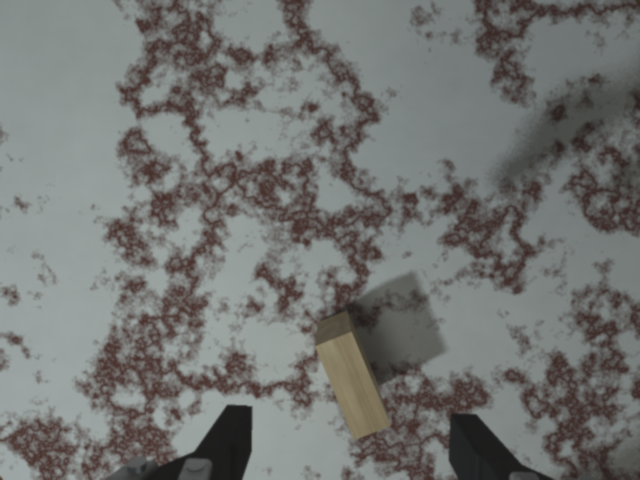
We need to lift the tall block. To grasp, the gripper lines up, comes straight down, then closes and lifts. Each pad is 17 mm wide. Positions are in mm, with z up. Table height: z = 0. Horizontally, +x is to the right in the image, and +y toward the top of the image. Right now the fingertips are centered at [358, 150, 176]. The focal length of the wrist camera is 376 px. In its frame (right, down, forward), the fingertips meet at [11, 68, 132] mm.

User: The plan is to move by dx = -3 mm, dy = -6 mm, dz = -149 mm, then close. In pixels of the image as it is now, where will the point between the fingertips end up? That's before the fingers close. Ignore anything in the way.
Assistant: [333, 328]

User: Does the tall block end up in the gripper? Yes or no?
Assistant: Yes

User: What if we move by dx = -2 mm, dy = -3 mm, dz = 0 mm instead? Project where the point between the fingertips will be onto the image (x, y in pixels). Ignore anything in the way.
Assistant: [343, 441]

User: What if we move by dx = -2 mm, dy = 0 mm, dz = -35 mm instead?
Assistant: [340, 388]
